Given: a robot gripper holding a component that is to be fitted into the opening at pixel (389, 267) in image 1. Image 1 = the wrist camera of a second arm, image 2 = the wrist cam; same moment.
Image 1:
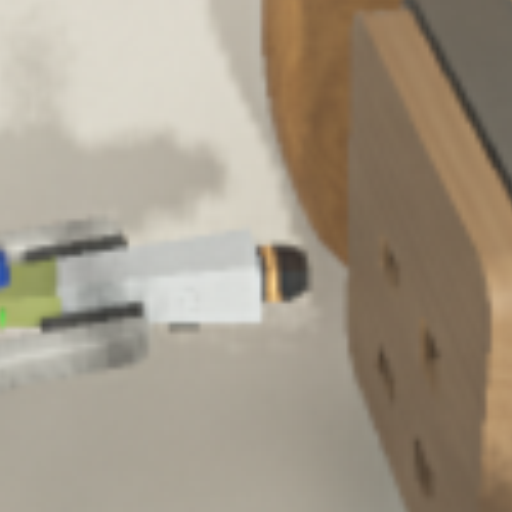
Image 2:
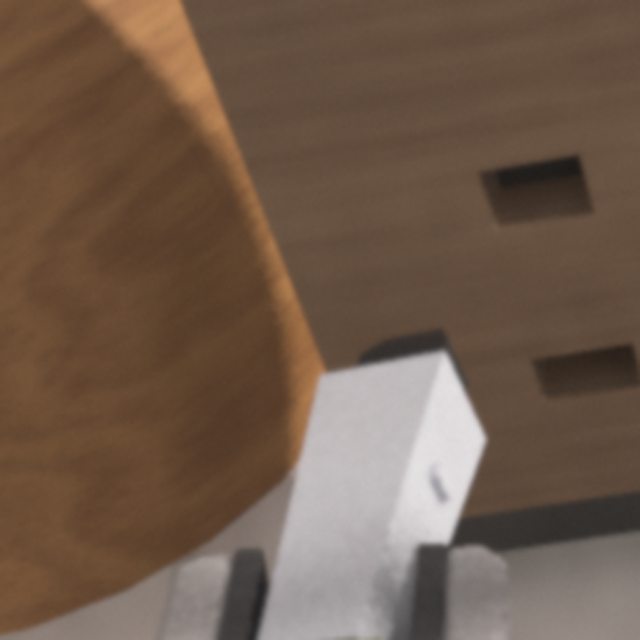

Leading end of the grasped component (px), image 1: x=307, y=270
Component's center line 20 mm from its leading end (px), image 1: x=165, y=282
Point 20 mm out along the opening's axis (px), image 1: x=244, y=288
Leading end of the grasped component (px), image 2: x=420, y=349
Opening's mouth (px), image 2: x=536, y=192
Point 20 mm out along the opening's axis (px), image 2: x=523, y=340
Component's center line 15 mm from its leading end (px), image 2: x=383, y=474
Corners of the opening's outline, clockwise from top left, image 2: x=477, y=171, x=579, y=153, x=595, y=213, x=495, y=230
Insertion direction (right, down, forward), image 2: [0.00, -0.58, 0.81]
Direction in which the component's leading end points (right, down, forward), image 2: [0.09, -0.60, 0.80]
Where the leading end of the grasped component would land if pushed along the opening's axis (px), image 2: x=430, y=286
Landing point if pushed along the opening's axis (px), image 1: x=368, y=261
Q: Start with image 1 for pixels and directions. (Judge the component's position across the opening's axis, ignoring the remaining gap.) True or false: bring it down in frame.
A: True
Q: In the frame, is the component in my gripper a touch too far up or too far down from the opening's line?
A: up
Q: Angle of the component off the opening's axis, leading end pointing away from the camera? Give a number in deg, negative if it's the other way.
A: -4
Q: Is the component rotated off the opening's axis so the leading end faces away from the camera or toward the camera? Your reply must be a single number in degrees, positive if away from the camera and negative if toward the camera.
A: -4
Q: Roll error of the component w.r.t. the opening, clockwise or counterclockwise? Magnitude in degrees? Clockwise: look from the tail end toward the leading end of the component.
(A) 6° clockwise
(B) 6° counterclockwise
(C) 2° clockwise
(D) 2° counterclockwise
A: B
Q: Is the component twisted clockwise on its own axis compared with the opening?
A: No
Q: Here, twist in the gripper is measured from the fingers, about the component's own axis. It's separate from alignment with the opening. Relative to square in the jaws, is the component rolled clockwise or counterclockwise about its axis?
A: Counterclockwise
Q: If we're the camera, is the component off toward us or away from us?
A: away from us
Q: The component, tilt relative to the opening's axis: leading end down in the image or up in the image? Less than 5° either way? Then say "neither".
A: neither
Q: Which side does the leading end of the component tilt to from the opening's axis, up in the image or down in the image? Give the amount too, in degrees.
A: 3° down
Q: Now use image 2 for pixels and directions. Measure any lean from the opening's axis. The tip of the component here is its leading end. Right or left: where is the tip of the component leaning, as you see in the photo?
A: right
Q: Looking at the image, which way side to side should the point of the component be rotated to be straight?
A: Left
